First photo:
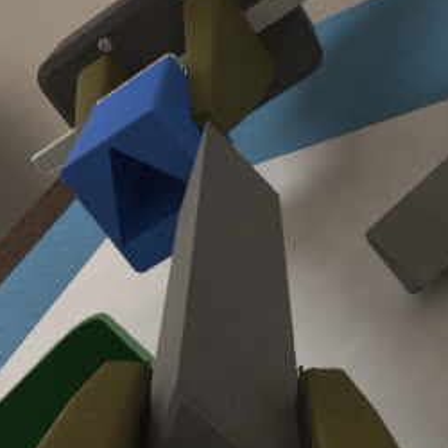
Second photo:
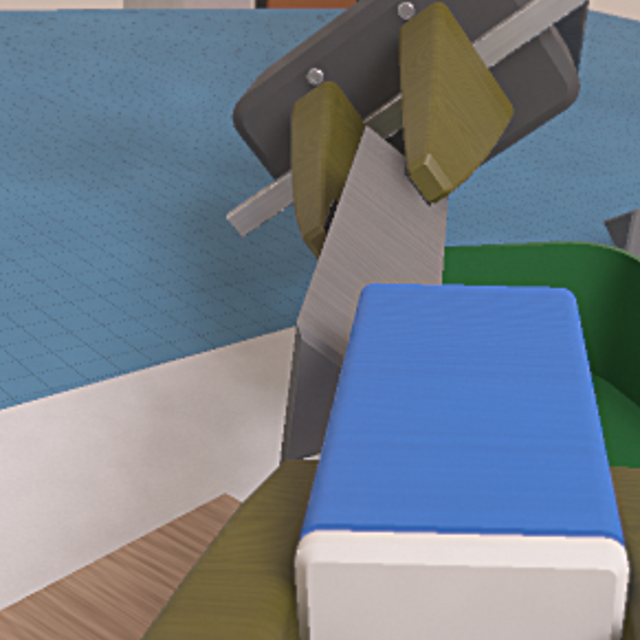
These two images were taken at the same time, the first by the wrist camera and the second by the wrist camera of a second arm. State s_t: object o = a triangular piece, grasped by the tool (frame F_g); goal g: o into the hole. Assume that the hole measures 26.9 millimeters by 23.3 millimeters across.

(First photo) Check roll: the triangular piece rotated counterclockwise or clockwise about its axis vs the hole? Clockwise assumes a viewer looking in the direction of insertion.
Clockwise
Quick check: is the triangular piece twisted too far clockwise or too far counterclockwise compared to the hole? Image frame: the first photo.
clockwise
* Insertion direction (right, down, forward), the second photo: [-0.01, 0.47, -0.88]
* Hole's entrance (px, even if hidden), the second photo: (465, 393)
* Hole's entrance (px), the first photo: (146, 196)
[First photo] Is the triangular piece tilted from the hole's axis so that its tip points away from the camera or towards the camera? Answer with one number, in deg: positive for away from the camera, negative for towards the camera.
0
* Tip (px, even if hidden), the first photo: (222, 175)
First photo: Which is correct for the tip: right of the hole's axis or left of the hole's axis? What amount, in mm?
Right, 17 mm
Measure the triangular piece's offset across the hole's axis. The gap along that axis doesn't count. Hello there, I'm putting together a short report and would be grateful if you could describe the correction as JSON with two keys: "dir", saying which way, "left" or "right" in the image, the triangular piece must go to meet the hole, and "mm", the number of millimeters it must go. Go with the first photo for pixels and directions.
{"dir": "left", "mm": 17}
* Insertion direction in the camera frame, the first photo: [0.01, -0.49, 0.87]
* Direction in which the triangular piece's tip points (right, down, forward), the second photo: [-0.01, 0.47, -0.88]
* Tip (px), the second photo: (334, 408)
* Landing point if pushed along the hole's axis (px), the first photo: (222, 170)
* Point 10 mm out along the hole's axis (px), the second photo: (465, 362)
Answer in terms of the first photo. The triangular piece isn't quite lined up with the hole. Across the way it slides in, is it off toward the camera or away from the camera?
toward
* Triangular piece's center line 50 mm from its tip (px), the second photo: (365, 280)
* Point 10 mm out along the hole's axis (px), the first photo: (142, 211)
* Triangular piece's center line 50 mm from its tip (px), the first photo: (216, 266)
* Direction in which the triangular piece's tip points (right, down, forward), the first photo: [0.01, -0.49, 0.87]
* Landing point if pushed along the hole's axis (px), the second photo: (332, 419)
